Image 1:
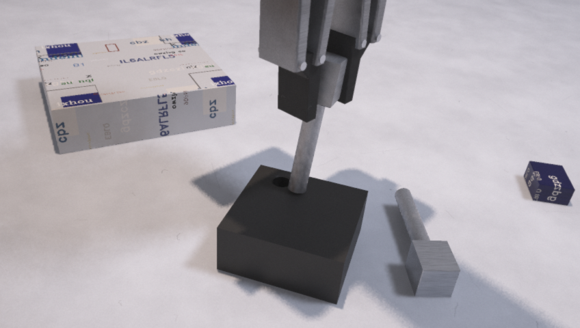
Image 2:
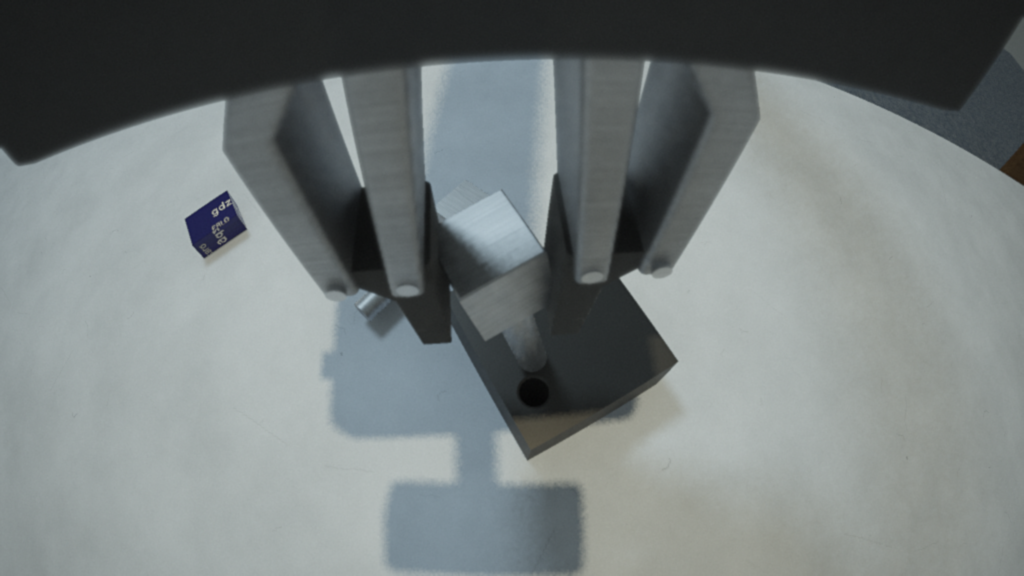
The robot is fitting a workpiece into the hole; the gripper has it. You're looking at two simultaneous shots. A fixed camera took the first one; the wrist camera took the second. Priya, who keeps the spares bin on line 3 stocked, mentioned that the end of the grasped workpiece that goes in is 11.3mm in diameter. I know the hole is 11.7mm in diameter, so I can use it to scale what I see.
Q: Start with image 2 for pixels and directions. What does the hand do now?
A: Swing the workpiece's back end 10.1° right and 3.4° farther from the camera, pivoting on its tip. Shift the workpiece 2.9 mm right and 13.1 mm closer to the camera. Then guide it straight in.
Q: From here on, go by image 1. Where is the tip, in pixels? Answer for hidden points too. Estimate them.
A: (296, 189)
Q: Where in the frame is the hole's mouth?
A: (281, 181)
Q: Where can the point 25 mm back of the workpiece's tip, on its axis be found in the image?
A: (304, 153)
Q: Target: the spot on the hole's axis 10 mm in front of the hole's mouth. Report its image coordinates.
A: (282, 168)
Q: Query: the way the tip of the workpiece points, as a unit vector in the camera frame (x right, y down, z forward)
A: [-0.19, 0.89, 0.41]
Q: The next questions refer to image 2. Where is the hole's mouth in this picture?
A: (534, 391)
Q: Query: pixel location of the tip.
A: (532, 357)
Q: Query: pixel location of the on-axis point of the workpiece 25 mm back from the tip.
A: (522, 335)
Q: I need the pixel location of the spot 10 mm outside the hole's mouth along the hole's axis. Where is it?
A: (535, 384)
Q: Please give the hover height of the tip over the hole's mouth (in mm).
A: 1.2
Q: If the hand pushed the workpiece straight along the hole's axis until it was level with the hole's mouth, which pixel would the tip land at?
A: (532, 359)
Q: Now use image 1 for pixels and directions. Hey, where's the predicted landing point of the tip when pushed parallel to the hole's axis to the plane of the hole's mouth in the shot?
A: (296, 190)
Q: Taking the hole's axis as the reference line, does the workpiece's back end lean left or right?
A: Right
